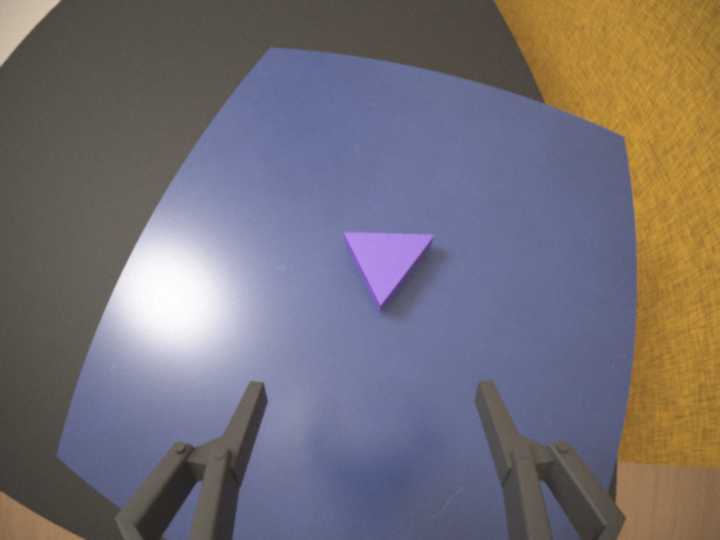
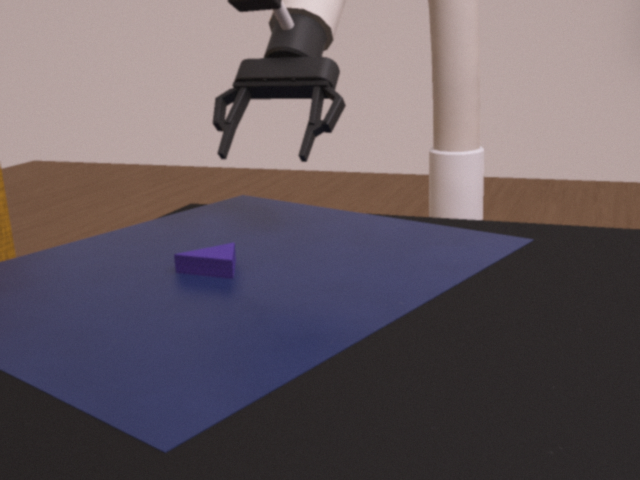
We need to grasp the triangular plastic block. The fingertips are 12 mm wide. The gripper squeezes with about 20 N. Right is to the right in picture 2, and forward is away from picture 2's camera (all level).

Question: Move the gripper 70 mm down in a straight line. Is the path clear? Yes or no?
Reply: Yes
